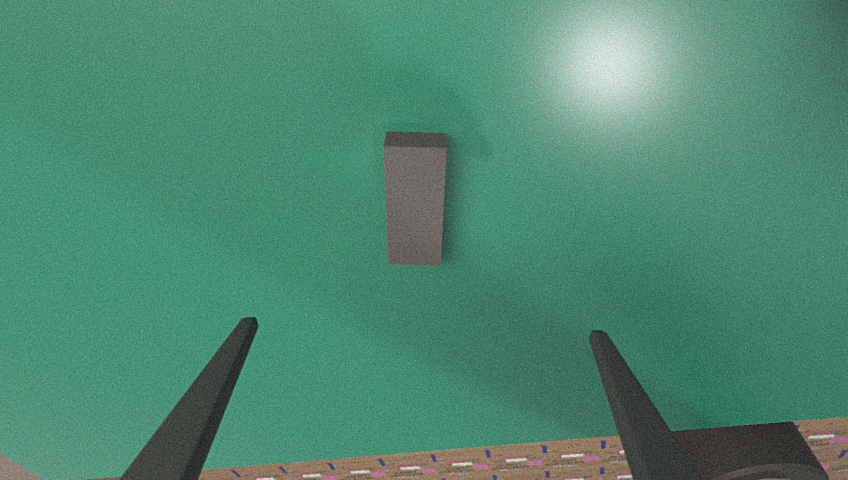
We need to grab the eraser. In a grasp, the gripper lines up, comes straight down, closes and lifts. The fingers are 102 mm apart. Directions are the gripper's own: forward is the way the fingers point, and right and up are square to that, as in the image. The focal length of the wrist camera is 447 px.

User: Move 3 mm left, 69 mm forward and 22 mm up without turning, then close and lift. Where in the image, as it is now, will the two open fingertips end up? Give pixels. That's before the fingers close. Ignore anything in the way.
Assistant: (292, 149) and (549, 158)

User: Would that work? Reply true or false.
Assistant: true
